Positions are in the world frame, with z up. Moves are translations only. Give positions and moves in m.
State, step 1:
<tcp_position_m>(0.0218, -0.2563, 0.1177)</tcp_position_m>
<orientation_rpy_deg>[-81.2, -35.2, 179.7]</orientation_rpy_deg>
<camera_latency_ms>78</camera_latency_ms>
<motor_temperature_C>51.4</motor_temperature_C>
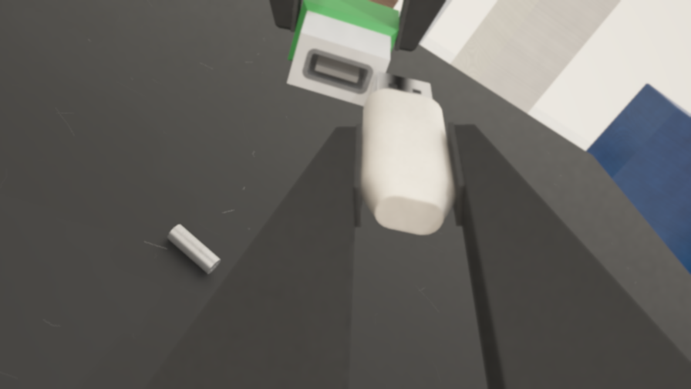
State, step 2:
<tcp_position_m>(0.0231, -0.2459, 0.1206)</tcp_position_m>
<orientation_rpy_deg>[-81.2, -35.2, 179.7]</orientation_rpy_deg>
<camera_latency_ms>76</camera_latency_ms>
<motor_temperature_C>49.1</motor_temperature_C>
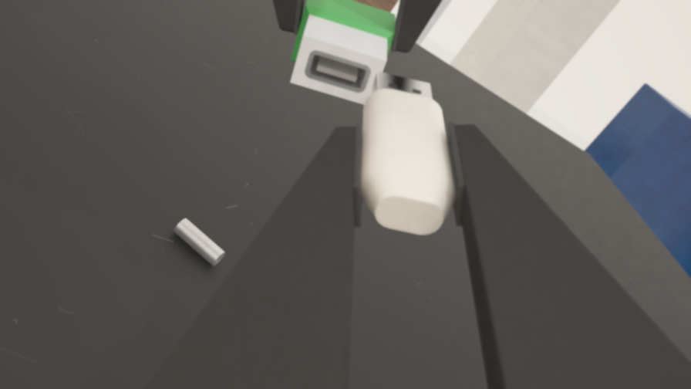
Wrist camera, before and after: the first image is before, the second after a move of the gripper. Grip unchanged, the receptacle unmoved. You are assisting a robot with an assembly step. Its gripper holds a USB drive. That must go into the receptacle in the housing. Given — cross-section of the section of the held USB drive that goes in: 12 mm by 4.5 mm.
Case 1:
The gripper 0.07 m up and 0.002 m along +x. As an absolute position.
(0.0251, -0.2459, 0.1906)
